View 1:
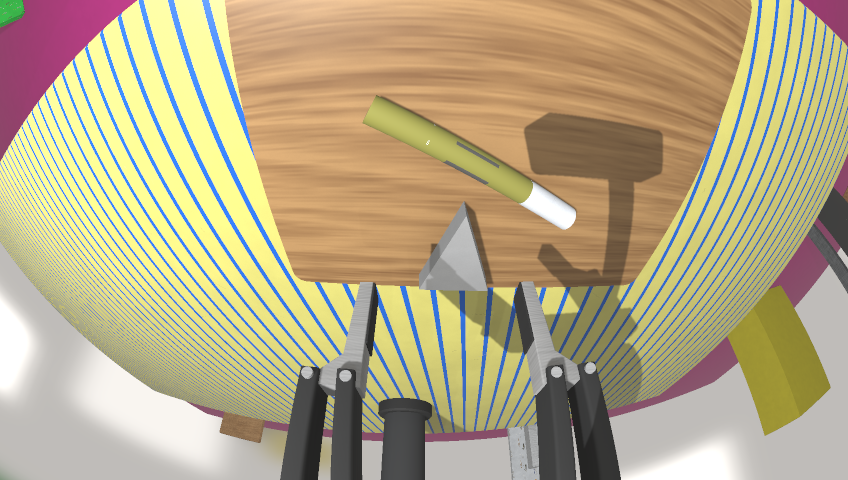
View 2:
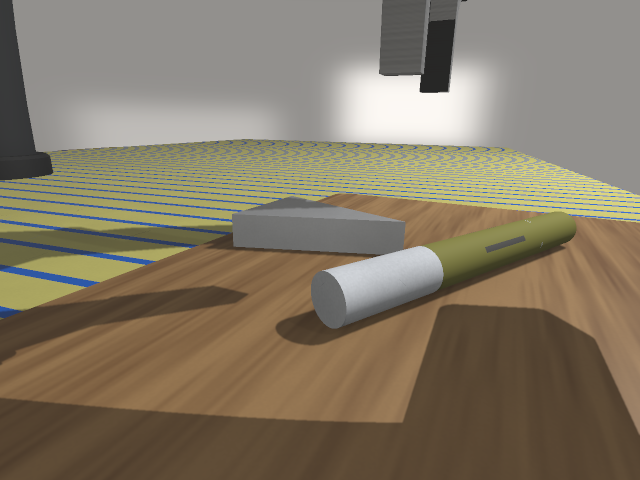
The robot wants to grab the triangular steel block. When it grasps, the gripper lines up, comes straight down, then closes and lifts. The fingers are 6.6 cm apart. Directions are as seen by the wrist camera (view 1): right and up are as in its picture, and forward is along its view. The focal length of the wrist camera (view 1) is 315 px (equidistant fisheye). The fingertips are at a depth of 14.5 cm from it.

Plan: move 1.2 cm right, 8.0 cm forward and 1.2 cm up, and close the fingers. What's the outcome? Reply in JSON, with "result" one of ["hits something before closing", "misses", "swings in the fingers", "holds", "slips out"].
{"result": "holds"}

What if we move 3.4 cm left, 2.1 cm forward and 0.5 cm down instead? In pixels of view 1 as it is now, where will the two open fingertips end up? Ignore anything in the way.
(322, 292) and (442, 294)

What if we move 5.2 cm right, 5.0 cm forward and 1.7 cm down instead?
(470, 303) and (566, 300)

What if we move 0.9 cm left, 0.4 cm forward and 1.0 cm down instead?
(359, 309) and (494, 310)

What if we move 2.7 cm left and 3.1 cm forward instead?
(338, 281) and (453, 282)

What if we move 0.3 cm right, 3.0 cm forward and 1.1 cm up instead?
(389, 262) and (506, 262)

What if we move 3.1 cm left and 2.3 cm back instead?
(295, 297) and (456, 301)

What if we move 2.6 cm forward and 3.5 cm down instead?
(385, 344) and (500, 343)
